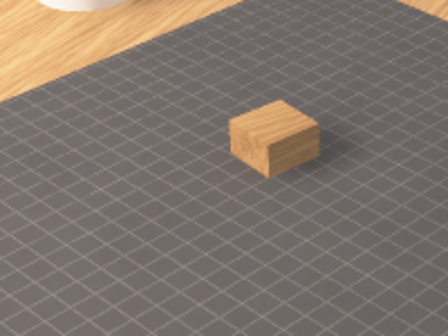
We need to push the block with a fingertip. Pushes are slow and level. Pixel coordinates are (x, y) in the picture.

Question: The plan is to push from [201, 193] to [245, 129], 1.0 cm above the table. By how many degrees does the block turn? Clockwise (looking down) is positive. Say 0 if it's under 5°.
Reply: 30
